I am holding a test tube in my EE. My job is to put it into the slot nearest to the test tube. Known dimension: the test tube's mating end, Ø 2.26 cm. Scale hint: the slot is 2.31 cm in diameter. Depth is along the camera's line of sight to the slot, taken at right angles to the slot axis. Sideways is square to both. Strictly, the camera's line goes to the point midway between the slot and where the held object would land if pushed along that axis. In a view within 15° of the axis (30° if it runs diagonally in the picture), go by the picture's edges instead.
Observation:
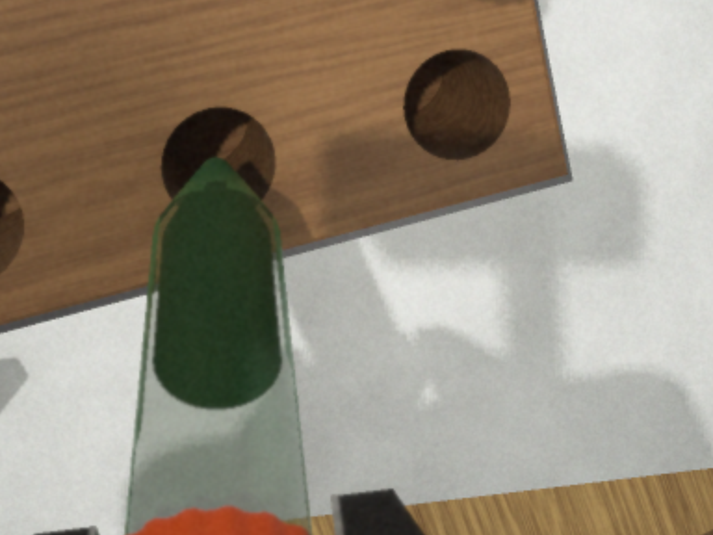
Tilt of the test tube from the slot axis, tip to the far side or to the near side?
near side

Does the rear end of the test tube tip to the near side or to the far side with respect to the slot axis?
far side

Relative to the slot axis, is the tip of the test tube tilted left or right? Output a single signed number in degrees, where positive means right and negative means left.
12

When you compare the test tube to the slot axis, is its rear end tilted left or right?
left

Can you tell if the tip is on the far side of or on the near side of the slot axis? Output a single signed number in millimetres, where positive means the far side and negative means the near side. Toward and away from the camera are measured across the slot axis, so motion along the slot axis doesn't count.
0.3

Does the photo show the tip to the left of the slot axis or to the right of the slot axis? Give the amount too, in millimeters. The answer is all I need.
0.8 mm left

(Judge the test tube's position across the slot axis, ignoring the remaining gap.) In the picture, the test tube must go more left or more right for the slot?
More right

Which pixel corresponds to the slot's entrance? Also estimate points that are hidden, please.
(218, 164)

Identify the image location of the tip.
(216, 169)

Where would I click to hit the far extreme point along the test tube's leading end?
(221, 180)

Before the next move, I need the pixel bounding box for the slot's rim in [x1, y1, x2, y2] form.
[161, 107, 275, 221]

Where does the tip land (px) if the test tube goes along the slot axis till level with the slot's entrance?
(215, 167)

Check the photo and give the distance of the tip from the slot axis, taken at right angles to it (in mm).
0.9
